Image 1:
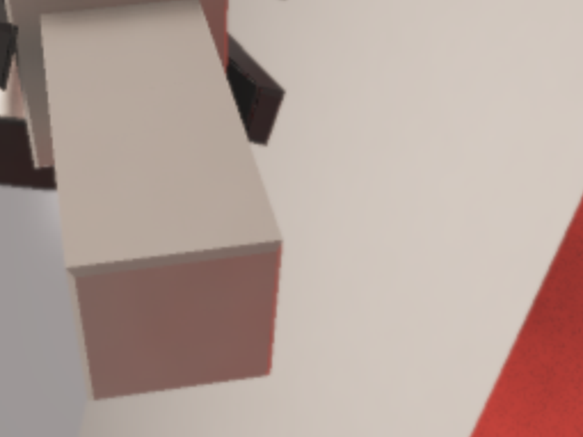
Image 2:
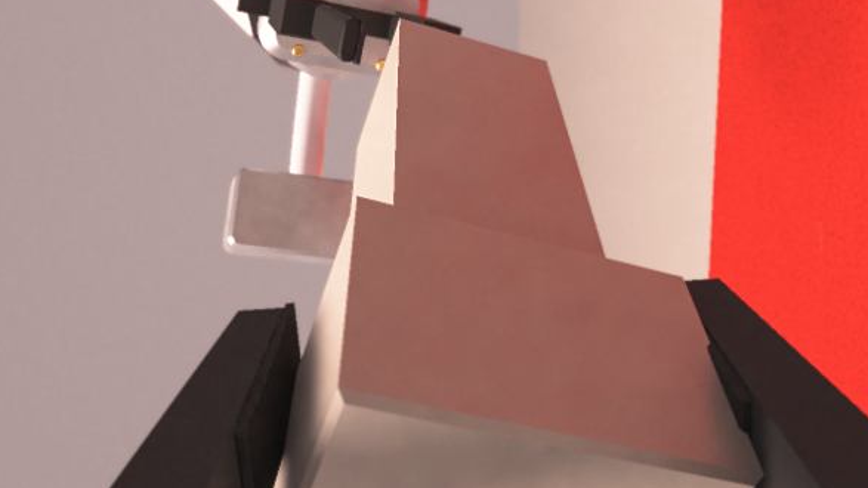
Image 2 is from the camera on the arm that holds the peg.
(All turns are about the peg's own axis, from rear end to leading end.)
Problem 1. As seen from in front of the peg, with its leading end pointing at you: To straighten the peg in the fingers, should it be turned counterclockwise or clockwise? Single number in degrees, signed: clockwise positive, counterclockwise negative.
22
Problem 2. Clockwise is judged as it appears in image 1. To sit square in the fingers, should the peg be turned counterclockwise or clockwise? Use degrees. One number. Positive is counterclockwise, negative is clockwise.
-22
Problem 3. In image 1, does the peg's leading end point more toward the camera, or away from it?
Toward
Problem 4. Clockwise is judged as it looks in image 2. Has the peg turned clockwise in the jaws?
Yes
